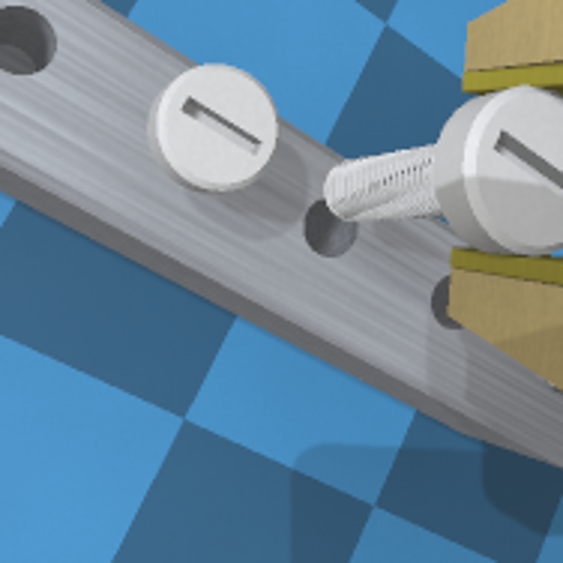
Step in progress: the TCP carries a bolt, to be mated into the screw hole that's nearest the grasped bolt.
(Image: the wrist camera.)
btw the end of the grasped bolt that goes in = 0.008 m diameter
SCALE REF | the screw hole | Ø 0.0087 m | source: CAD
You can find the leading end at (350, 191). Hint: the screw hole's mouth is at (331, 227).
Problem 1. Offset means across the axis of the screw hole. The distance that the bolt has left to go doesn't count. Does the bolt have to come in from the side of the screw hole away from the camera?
No
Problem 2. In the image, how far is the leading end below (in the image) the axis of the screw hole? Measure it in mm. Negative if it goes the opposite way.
-4.7
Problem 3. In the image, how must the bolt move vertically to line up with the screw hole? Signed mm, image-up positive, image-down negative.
-4.7 mm
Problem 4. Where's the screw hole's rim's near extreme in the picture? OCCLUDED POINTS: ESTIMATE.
(303, 230)
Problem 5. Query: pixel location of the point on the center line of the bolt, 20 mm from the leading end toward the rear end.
(430, 182)
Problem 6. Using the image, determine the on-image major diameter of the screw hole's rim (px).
60
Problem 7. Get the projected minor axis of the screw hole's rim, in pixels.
54
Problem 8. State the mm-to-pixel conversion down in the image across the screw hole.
6.9
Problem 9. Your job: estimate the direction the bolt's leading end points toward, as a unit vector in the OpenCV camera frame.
[-0.45, 0.03, 0.89]
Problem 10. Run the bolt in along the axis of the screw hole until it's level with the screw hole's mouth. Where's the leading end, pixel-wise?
(307, 196)
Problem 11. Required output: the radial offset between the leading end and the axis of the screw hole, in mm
5.7
